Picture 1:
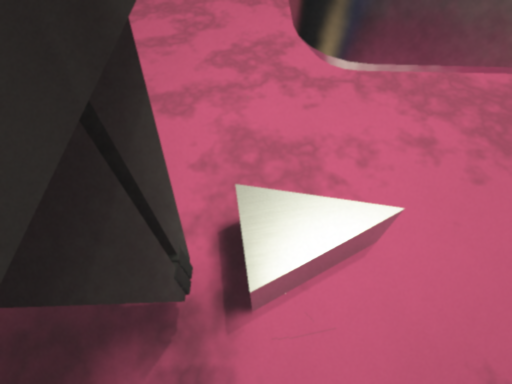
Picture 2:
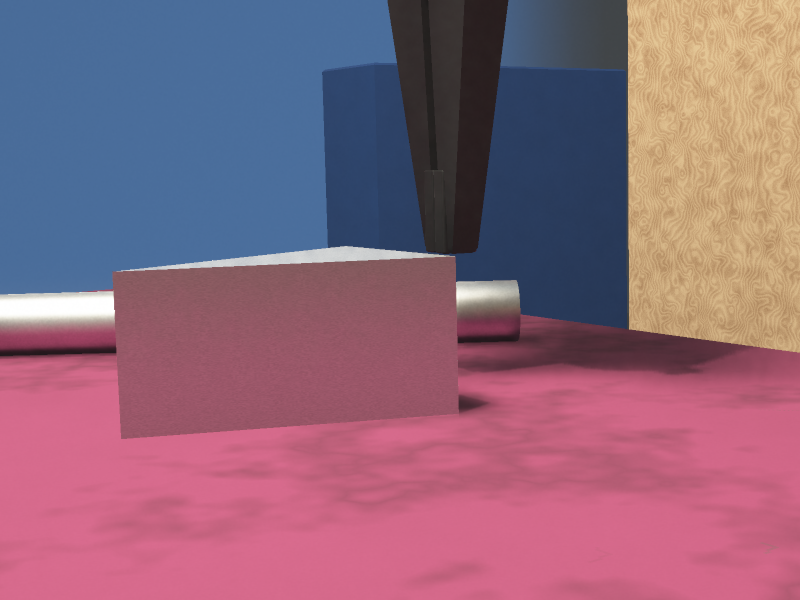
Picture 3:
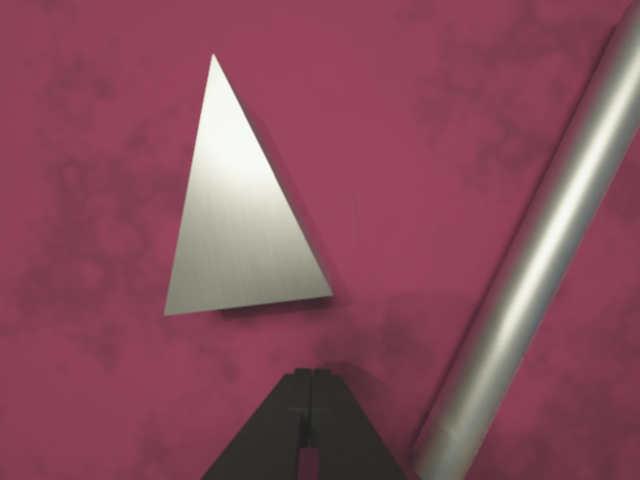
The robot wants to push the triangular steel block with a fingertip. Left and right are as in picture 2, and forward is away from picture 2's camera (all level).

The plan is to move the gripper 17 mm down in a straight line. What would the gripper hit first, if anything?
Nothing
